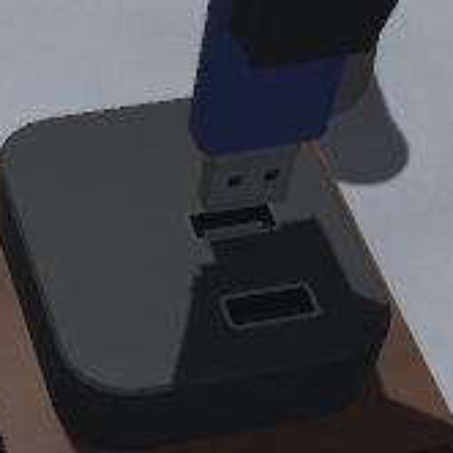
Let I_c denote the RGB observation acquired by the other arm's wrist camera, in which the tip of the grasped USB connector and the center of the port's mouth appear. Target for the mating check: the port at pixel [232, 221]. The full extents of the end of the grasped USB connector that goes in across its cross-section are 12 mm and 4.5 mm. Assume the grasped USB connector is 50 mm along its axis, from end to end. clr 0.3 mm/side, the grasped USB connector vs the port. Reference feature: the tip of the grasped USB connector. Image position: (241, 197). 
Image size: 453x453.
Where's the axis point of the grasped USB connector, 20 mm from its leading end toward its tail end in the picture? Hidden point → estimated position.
(267, 82)
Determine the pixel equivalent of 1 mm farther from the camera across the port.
4.8
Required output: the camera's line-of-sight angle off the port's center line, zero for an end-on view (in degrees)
46 deg
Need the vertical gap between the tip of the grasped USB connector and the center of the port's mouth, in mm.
10.6 mm
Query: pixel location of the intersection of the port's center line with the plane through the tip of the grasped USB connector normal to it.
(244, 167)
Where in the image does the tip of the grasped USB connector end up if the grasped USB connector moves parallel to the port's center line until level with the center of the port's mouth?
(229, 250)
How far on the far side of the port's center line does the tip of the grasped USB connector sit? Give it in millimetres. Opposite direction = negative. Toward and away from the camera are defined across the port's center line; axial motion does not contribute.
-6.1
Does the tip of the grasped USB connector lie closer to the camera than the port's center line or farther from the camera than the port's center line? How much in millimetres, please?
Closer, 6.1 mm
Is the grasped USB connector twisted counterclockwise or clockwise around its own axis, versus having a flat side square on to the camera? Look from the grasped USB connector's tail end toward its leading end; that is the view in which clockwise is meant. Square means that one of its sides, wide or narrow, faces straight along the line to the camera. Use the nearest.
Counterclockwise
